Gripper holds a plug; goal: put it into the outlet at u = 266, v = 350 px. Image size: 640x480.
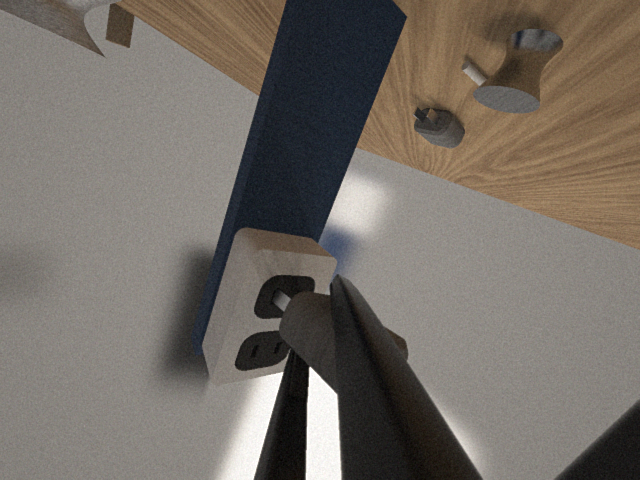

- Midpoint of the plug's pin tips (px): (286, 295)
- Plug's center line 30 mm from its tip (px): (327, 328)
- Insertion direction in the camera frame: [-0.52, -0.42, 0.74]
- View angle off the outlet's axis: 52°
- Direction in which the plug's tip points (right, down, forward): [-0.62, -0.27, 0.74]
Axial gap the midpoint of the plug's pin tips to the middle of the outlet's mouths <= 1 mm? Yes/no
Yes
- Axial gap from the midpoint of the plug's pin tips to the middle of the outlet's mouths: 0.9 mm
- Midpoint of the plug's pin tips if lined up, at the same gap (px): (267, 351)
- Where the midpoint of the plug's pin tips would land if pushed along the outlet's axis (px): (285, 294)
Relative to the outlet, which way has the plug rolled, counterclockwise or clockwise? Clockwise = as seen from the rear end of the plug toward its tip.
Clockwise
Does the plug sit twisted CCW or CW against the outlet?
It sits twisted 9° CW.
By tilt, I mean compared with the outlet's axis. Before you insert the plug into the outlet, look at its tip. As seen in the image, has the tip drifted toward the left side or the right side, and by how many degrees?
The left side, 9 degrees
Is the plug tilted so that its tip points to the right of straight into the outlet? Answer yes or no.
no
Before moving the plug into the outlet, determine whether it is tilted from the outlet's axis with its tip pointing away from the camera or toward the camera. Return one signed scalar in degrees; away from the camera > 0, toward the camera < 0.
5
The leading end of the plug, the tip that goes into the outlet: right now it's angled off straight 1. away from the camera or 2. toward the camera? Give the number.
1
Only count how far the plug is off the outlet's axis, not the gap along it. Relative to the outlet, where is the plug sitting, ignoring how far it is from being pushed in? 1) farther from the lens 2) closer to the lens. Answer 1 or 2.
2
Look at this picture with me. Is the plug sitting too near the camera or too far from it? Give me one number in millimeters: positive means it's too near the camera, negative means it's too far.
+25.5 mm
